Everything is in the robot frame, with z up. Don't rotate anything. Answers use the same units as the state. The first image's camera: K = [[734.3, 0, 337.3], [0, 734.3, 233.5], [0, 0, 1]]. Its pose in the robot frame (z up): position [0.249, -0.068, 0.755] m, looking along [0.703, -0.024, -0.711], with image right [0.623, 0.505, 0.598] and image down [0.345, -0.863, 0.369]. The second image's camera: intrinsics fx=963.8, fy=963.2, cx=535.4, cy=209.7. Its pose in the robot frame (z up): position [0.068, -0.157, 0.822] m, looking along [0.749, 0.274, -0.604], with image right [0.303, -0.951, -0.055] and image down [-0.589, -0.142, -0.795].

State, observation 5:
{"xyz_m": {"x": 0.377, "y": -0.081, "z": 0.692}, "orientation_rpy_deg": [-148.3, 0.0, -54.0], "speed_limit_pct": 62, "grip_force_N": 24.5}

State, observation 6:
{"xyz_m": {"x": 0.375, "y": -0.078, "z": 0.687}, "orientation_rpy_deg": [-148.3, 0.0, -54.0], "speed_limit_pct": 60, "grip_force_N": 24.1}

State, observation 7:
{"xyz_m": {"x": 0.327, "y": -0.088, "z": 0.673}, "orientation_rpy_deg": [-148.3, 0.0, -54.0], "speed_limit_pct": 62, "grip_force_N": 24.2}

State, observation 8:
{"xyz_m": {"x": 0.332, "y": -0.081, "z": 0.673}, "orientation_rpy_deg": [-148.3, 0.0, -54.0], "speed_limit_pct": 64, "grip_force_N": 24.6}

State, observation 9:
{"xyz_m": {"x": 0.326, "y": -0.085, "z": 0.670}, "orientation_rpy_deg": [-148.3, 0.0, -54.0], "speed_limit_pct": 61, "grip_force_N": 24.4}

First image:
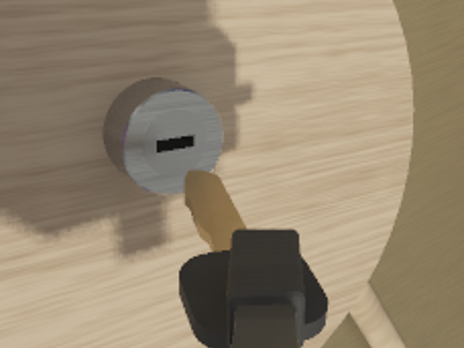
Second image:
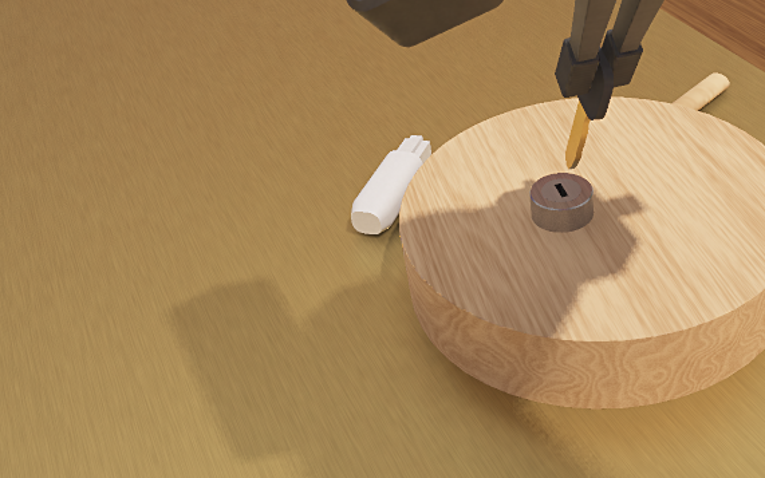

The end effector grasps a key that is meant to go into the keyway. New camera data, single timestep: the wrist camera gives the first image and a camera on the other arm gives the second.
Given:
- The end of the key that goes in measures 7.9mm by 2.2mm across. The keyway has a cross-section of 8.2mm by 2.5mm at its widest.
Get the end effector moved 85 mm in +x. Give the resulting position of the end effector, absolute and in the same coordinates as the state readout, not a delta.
{"x": 0.411, "y": -0.085, "z": 0.670}

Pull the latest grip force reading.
24.4 N

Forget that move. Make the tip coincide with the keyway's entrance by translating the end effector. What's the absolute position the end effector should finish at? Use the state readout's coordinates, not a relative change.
{"x": 0.325, "y": -0.082, "z": 0.660}

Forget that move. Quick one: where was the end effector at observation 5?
{"x": 0.377, "y": -0.081, "z": 0.692}
